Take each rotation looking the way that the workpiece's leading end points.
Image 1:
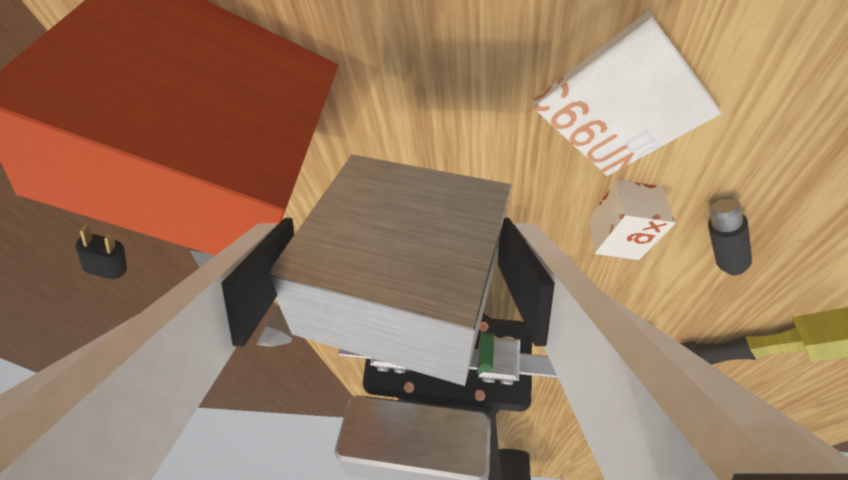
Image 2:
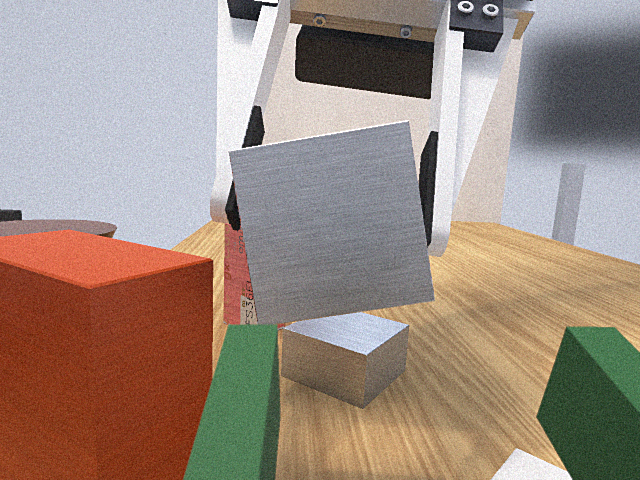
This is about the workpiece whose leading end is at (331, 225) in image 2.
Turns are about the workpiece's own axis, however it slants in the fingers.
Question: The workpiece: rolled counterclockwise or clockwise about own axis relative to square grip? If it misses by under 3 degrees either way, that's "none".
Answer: Clockwise
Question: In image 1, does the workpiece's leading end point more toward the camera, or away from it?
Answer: Away
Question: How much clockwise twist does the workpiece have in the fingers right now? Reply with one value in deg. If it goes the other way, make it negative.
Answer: 18
